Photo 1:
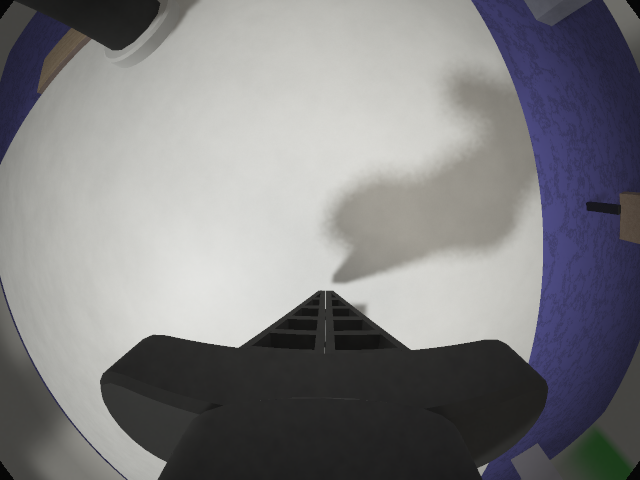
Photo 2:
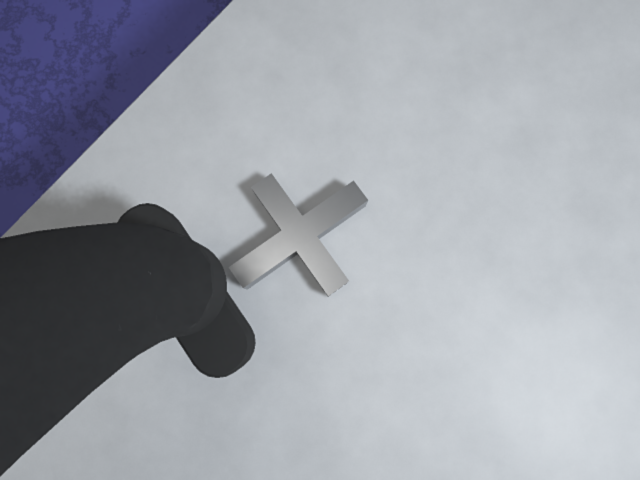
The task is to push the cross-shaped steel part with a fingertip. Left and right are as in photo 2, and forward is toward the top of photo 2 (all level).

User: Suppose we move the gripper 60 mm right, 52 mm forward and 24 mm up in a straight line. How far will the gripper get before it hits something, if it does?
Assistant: About 21 mm
